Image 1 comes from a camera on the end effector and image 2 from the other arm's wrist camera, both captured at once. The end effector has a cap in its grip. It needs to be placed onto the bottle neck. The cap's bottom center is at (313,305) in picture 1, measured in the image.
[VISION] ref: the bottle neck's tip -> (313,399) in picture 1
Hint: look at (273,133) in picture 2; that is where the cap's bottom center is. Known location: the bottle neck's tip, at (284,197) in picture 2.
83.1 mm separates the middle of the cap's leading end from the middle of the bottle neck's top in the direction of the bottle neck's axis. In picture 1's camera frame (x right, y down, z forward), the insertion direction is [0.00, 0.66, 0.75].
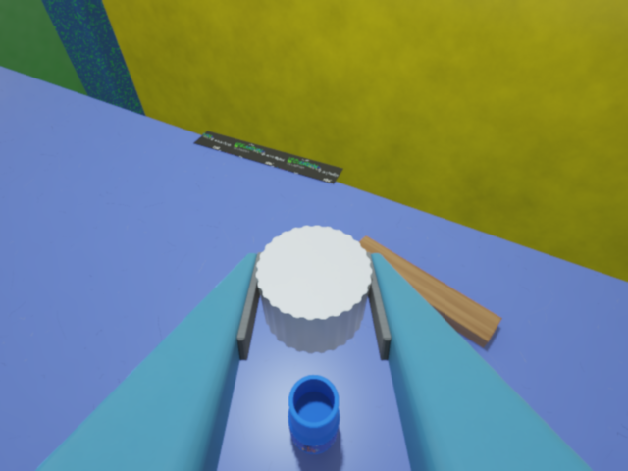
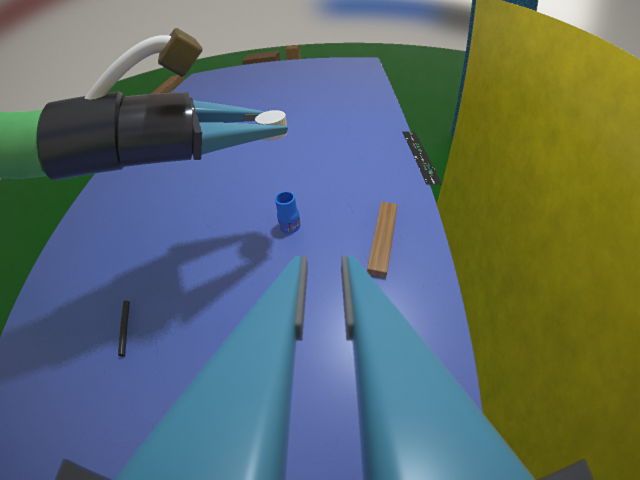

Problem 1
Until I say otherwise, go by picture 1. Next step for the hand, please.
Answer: It's lined up and straight, so slide it straight on.
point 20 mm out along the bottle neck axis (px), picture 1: (313,384)
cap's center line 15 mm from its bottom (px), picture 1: (313,275)
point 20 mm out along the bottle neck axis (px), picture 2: (282,183)
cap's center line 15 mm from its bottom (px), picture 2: (270,119)
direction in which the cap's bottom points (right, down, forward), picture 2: [0.05, 0.65, 0.76]
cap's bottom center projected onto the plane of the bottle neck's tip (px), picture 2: (284,197)
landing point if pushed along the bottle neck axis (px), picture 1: (314,400)
